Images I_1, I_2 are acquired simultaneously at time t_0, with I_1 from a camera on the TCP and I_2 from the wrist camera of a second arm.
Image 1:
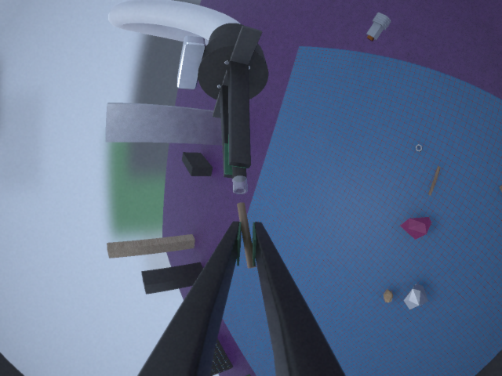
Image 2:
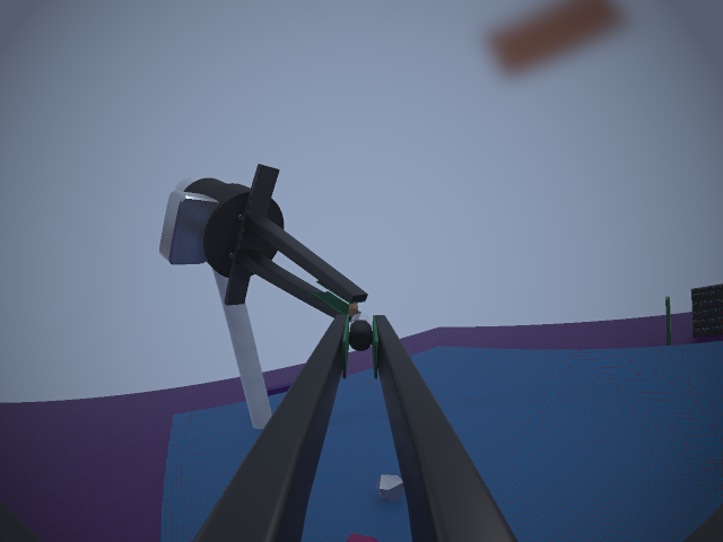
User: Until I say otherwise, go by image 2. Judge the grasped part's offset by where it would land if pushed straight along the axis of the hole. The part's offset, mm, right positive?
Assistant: -4.0 mm
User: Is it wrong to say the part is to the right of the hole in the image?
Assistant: Yes
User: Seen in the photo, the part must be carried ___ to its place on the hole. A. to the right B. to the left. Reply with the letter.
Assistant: A
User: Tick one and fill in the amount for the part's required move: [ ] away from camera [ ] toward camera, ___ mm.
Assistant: Away from camera, 1.3 mm
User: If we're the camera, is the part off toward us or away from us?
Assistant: toward us
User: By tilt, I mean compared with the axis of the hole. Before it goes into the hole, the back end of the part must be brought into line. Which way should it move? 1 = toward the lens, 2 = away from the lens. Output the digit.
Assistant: 1
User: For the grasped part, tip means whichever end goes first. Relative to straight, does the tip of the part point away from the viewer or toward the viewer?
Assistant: toward
